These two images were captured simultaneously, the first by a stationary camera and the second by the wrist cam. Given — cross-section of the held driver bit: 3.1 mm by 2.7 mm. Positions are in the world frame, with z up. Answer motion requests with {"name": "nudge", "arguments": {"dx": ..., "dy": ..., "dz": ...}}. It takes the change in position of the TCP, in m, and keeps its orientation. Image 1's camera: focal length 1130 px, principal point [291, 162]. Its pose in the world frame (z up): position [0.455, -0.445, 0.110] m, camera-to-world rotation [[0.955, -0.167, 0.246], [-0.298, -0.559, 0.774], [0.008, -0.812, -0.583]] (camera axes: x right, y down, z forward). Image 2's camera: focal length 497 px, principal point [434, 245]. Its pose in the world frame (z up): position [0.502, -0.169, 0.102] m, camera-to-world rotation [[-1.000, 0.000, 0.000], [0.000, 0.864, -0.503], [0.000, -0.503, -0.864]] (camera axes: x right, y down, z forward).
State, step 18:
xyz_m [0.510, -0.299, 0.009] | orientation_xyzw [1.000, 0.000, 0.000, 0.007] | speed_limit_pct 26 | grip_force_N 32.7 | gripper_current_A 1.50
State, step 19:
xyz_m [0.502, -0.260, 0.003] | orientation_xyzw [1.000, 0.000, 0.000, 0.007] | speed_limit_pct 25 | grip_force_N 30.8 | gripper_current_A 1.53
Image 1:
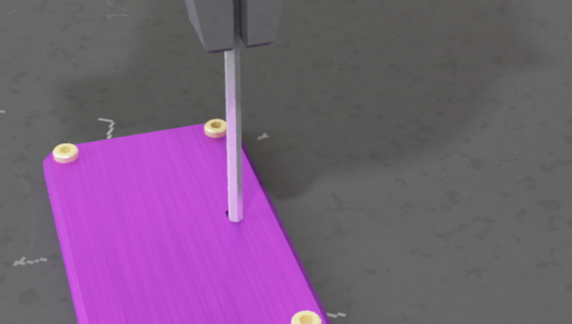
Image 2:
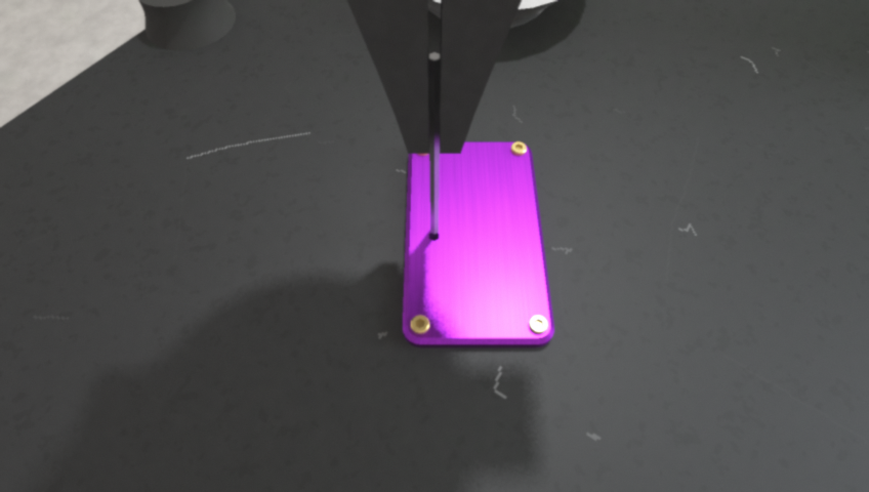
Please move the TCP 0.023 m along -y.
{"name": "nudge", "arguments": {"dx": 0.000, "dy": -0.023, "dz": 0.000}}
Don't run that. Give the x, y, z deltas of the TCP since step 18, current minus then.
[-0.008, 0.039, -0.006]
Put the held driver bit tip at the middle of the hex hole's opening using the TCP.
{"name": "nudge", "arguments": {"dx": 0.000, "dy": 0.002, "dz": 0.000}}
